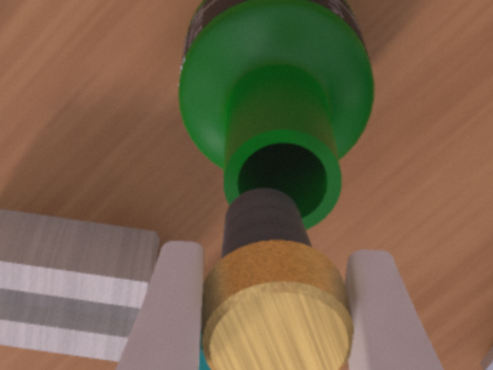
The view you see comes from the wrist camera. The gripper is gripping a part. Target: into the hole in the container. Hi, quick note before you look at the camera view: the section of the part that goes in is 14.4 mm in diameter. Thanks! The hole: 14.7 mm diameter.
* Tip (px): (262, 219)
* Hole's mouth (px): (282, 183)
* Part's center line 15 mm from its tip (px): (270, 279)
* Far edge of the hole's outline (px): (284, 222)
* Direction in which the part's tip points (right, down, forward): [0.00, -0.55, 0.83]
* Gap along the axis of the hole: 1.01 cm
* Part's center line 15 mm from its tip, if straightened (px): (263, 271)
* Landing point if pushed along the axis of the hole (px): (261, 189)

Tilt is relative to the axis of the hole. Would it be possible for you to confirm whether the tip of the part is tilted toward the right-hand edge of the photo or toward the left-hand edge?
It is tilted toward the left-hand edge.

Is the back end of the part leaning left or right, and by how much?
Right, 3°

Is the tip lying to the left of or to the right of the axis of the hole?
Left

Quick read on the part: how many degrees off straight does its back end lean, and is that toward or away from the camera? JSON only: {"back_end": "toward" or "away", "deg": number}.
{"back_end": "away", "deg": 6}

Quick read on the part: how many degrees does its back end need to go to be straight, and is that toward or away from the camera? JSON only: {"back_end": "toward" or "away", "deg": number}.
{"back_end": "toward", "deg": 6}

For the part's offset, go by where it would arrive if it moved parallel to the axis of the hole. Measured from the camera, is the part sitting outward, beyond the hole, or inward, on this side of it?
Outward
